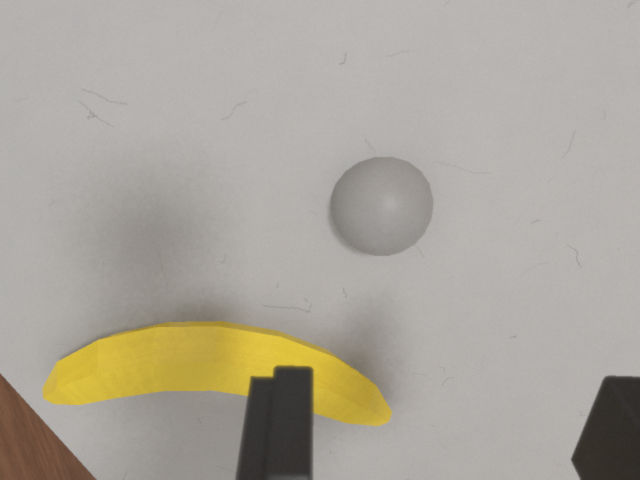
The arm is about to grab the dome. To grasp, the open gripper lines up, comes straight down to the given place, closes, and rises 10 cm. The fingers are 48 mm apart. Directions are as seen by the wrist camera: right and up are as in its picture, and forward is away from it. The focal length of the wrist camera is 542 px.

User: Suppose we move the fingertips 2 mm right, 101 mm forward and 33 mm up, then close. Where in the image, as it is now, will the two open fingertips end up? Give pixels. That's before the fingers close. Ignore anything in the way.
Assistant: (320, 232) and (453, 237)

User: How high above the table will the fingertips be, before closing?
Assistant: 2 mm

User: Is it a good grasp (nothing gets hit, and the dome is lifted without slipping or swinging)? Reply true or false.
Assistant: true
